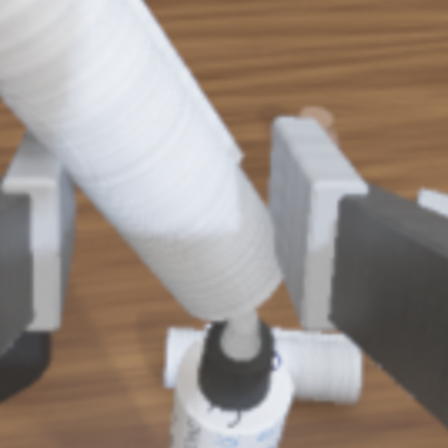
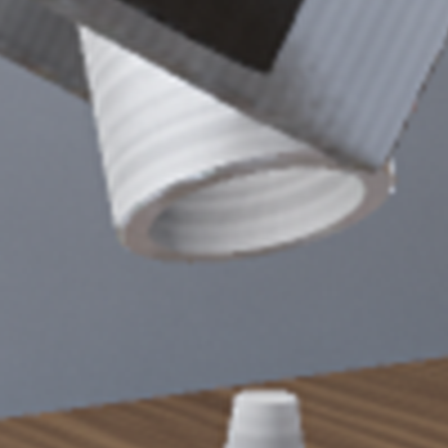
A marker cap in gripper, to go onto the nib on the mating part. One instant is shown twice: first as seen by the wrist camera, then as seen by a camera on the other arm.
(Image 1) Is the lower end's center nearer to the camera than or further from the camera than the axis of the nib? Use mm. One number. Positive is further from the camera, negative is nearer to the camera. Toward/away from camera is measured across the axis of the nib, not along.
0.0
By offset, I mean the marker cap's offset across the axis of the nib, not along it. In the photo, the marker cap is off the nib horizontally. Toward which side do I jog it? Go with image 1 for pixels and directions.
The right side
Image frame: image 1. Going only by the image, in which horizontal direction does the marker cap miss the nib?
Leftward
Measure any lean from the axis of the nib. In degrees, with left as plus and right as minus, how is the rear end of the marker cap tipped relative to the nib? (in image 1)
+30°
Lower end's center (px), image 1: (231, 267)
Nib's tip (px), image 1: (245, 315)
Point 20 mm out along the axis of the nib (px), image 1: (260, 232)
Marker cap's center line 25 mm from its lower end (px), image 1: (147, 157)
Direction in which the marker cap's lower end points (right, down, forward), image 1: [0.48, 0.64, 0.60]
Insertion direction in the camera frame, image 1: [-0.02, 0.70, 0.71]
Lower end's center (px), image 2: (256, 212)
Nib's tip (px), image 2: (266, 397)
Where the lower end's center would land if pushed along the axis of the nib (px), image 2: (253, 386)
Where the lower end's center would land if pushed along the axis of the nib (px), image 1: (224, 311)
